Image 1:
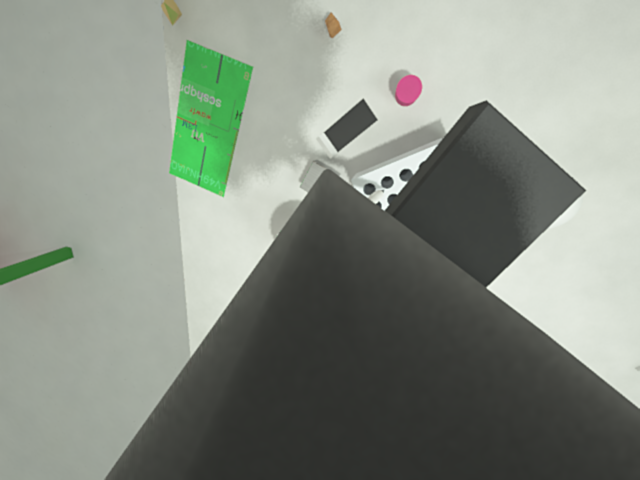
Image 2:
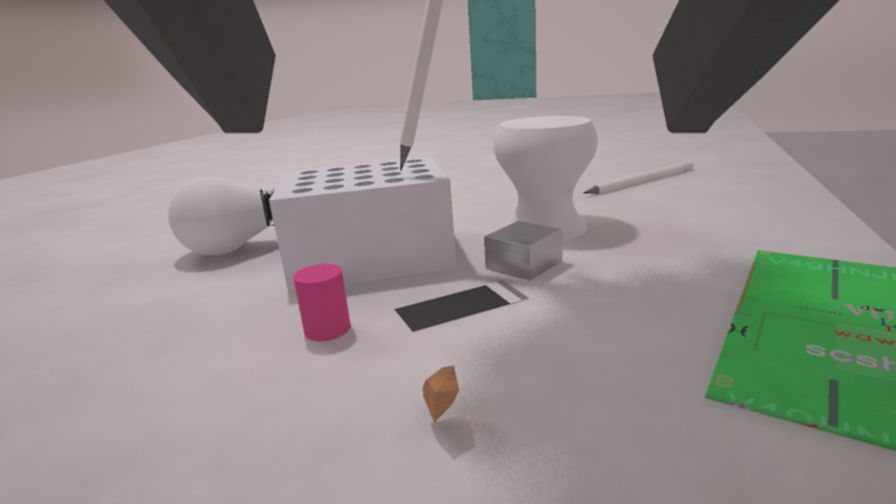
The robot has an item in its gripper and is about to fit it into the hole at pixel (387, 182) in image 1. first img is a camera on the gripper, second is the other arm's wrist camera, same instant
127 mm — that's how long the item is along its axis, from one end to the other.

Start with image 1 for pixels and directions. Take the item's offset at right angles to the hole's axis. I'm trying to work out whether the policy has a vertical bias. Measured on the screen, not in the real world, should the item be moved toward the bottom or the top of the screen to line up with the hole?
Top

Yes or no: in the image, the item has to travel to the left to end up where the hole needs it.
No

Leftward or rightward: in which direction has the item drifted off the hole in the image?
Leftward

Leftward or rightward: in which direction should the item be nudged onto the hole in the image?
Rightward

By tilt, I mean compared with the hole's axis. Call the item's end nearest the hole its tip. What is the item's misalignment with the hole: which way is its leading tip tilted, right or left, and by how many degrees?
Right, 16 degrees

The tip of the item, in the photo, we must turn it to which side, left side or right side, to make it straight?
left

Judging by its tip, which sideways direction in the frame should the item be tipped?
Left

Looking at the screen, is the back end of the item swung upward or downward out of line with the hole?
downward

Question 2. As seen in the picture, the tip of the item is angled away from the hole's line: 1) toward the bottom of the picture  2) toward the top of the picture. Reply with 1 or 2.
2
